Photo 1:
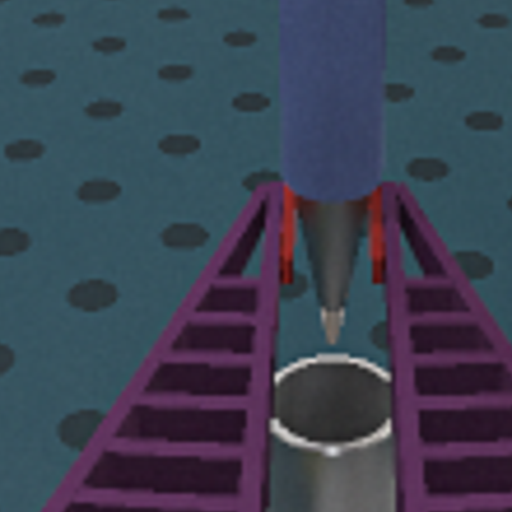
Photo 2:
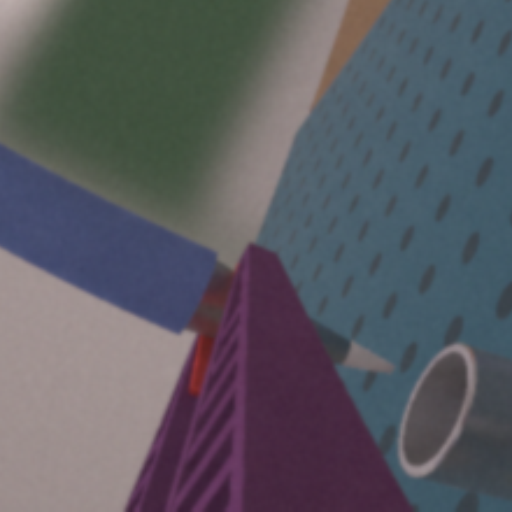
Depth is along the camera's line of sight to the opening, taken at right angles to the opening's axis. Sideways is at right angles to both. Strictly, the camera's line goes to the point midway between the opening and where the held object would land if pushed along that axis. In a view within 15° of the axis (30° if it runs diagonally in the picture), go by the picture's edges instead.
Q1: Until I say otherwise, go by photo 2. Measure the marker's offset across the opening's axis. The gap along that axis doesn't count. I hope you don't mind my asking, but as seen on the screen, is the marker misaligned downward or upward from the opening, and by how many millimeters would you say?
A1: Upward, 4.1 mm
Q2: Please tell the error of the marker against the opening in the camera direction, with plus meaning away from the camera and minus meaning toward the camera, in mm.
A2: +6.4 mm
